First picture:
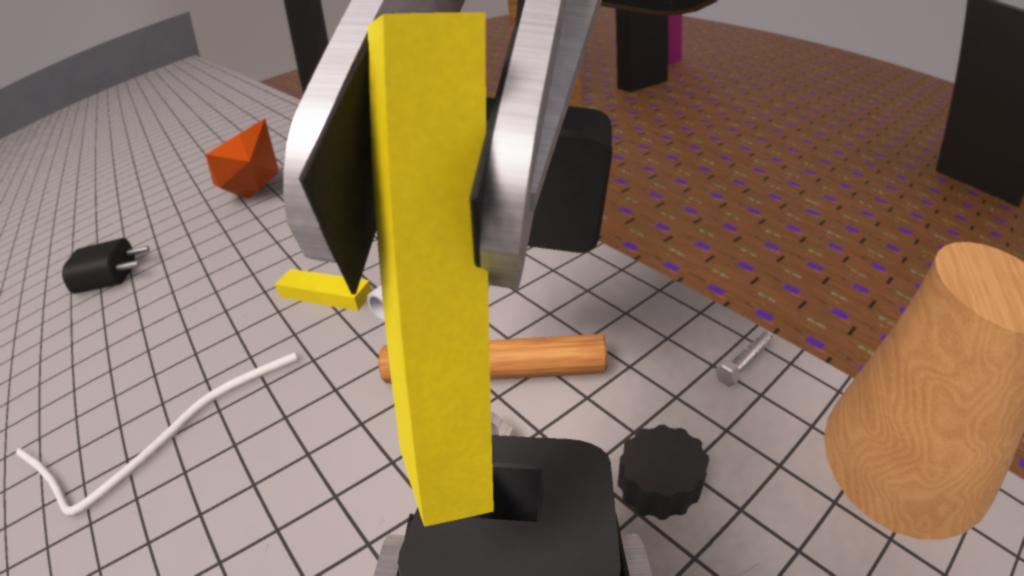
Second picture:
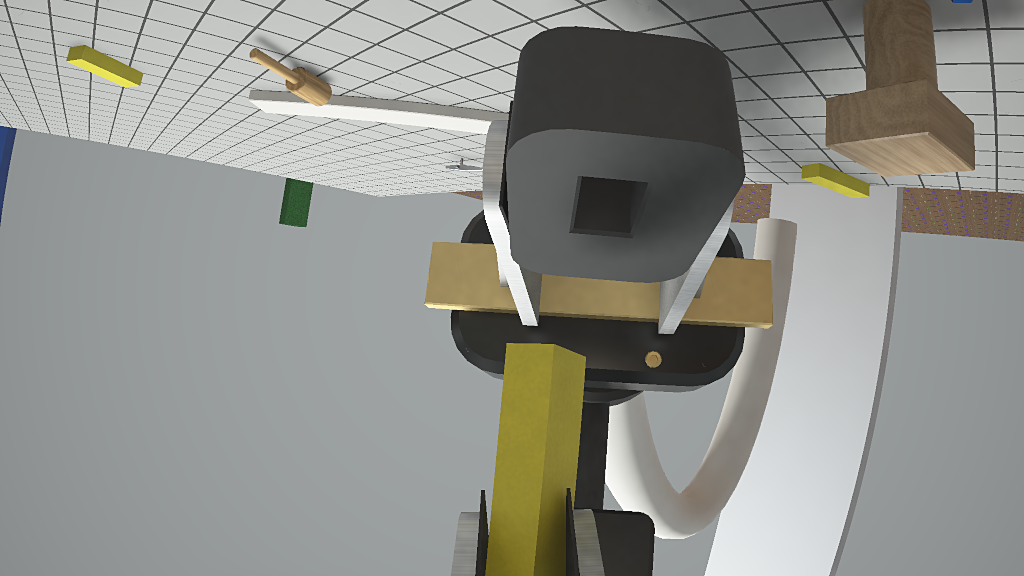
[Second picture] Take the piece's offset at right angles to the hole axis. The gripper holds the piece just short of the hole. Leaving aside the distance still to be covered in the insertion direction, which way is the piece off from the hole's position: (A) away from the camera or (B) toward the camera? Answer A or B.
A
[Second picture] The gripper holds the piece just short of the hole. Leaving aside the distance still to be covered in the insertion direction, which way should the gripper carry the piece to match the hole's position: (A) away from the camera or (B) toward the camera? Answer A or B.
B
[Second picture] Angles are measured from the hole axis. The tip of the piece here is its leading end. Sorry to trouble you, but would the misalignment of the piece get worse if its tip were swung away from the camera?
No
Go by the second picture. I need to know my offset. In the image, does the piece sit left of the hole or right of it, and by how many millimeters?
Left of it, 8 mm
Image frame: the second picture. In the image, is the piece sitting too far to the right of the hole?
No
